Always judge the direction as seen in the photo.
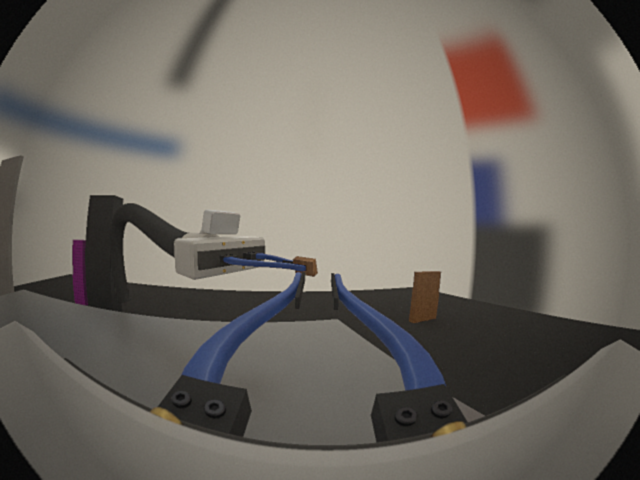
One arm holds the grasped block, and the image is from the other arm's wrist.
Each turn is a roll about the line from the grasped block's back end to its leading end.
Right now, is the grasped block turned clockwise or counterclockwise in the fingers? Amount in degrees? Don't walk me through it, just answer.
Counterclockwise, 20°
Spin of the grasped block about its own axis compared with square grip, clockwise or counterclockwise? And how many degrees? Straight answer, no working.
Counterclockwise, 20°
